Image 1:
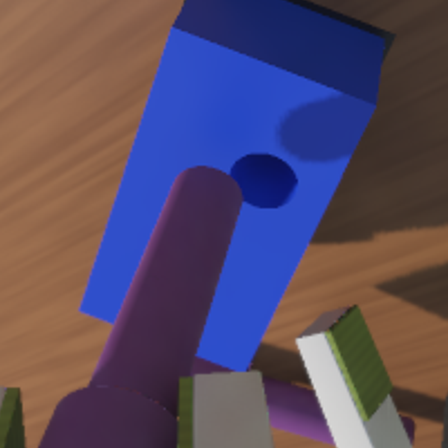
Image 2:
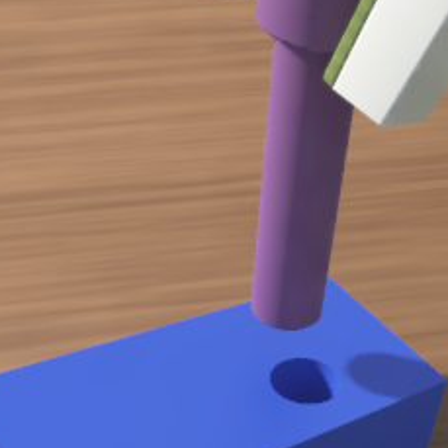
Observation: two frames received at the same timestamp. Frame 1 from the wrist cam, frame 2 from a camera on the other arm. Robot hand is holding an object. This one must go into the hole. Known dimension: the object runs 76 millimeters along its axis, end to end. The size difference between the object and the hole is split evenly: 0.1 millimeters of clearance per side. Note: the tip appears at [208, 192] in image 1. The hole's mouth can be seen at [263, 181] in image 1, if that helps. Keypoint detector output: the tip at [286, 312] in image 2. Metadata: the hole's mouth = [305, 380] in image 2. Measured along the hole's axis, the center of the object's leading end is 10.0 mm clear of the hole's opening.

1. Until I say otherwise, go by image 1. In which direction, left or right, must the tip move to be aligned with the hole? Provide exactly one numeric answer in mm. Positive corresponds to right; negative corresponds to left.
+9.7
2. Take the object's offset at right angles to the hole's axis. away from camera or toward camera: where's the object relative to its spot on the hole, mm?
toward camera, 1.5 mm
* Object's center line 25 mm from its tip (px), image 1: [174, 285]
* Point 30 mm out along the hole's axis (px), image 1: [233, 288]
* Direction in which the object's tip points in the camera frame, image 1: [0.17, -0.47, 0.87]
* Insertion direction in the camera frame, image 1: [0.17, -0.47, 0.87]
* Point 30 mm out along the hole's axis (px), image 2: [324, 251]
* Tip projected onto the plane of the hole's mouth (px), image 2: [281, 351]
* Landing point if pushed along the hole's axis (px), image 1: [219, 161]
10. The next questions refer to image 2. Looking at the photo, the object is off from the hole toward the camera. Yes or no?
No
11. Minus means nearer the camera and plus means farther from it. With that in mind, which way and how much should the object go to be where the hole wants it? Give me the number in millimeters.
-8.1 mm
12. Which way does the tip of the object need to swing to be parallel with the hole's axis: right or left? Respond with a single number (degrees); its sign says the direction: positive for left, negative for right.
0
